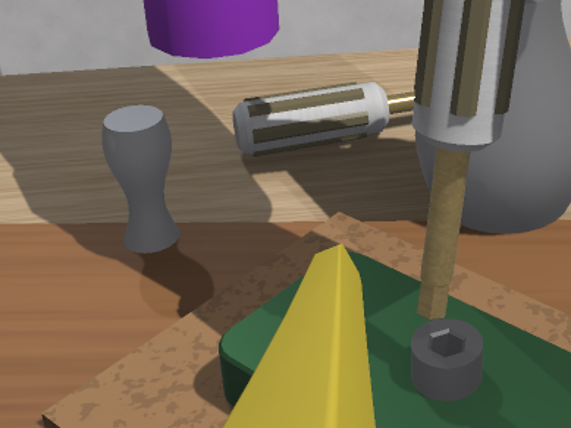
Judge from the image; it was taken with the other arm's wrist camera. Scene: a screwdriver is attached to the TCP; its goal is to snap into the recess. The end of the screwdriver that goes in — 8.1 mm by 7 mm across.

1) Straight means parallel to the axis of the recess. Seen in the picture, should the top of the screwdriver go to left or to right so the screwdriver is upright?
left
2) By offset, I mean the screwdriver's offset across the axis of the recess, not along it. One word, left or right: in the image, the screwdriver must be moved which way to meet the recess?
right
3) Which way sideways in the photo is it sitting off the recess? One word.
left
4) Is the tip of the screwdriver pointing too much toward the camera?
Yes
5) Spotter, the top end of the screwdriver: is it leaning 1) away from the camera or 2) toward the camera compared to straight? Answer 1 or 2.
1
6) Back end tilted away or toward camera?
away
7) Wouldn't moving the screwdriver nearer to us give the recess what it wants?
Yes
